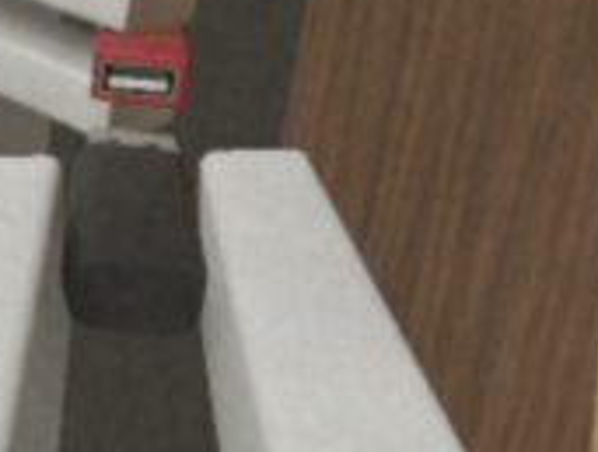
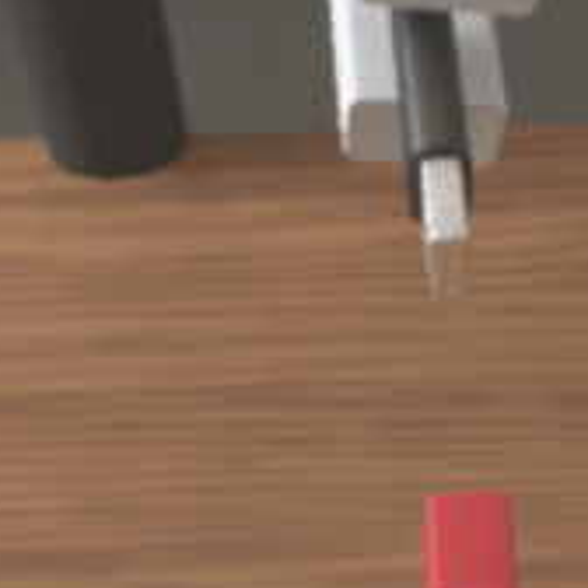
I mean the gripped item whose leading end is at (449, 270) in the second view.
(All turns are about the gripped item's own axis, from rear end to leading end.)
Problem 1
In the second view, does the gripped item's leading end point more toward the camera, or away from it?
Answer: Toward

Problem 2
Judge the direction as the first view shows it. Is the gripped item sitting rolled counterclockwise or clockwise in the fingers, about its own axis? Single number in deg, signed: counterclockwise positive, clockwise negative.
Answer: -9
